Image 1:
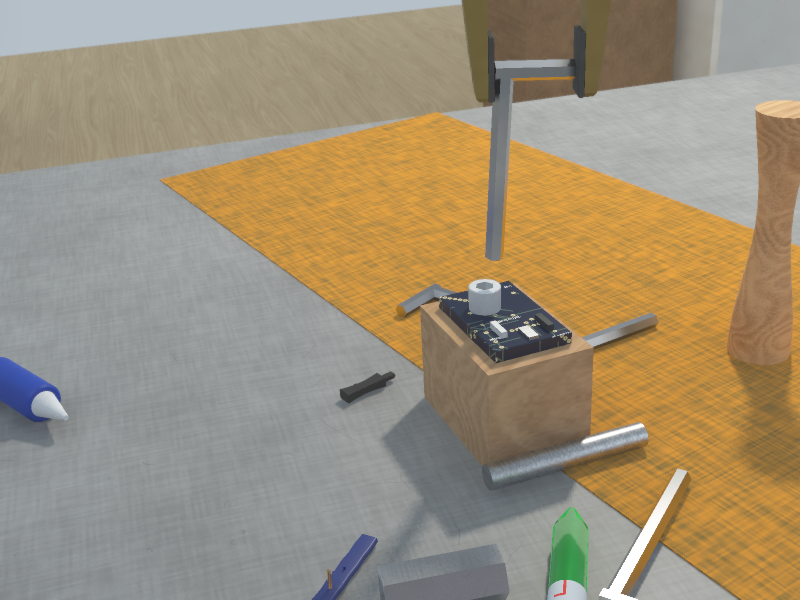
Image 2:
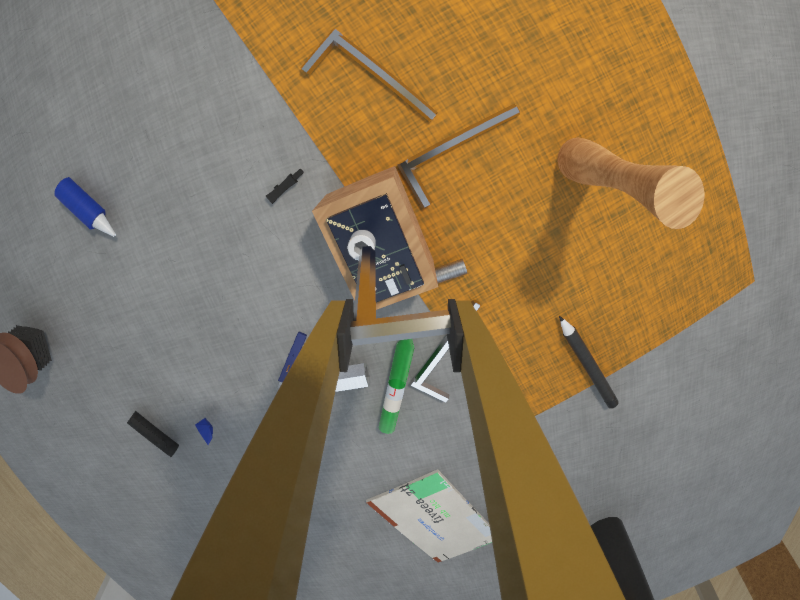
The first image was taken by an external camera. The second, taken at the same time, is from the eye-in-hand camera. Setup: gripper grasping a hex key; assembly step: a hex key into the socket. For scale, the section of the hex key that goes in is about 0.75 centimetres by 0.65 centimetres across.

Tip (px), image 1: (494, 257)
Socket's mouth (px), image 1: (484, 285)
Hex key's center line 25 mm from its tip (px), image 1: (497, 199)
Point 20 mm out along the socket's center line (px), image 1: (483, 240)
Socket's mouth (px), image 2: (360, 248)
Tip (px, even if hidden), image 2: (367, 252)
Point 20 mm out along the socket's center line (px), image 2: (357, 262)
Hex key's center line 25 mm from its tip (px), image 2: (366, 272)
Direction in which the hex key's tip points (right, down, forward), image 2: [-0.06, -0.42, 0.91]
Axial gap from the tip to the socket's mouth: 11.5 mm
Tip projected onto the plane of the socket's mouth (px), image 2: (369, 245)
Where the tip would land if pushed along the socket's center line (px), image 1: (494, 283)

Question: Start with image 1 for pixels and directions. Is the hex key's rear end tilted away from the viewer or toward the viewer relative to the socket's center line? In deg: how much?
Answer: 0 degrees

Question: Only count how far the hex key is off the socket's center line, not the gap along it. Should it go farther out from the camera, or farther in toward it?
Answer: Farther in toward the camera, 1.9 mm.

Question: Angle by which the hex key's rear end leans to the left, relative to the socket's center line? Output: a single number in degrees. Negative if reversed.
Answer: -3

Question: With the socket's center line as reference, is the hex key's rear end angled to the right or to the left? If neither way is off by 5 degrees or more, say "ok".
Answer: ok

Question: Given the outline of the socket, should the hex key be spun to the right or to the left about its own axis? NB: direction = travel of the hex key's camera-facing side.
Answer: Right

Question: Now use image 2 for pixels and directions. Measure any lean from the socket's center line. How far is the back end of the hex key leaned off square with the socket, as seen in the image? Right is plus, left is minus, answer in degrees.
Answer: 3°
